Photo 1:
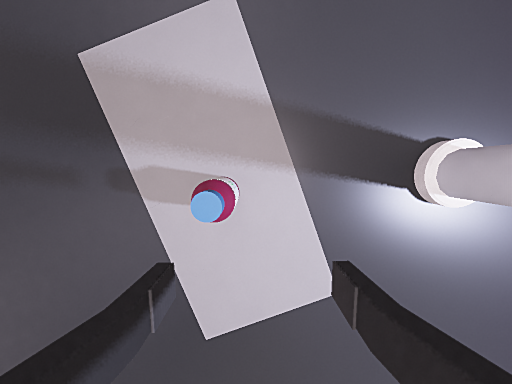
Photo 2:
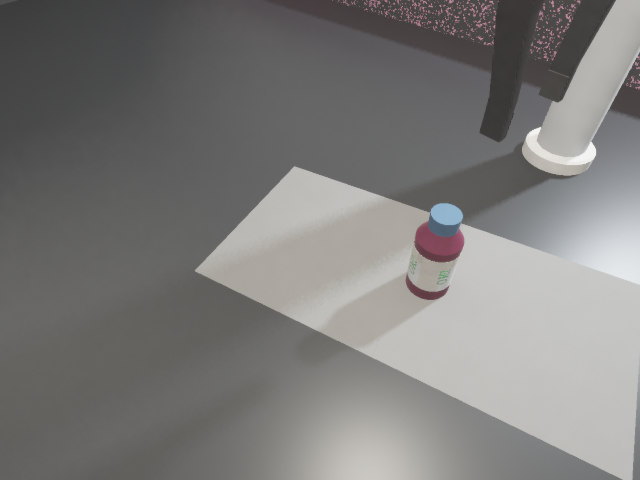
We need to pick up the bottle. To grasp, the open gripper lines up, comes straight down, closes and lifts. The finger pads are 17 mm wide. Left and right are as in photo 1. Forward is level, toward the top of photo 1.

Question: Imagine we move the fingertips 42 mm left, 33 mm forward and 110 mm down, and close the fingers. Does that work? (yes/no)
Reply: no

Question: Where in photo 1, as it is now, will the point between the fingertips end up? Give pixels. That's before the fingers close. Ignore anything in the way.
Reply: (211, 186)

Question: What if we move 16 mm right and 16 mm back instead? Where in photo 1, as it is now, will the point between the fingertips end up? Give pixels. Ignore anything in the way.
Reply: (288, 310)

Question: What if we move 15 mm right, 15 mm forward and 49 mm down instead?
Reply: (274, 220)

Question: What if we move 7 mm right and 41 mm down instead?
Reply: (263, 244)

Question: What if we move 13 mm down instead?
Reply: (253, 265)

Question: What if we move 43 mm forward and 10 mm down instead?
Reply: (253, 184)

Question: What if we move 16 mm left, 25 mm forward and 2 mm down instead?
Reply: (218, 225)

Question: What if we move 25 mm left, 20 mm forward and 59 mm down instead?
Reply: (219, 209)
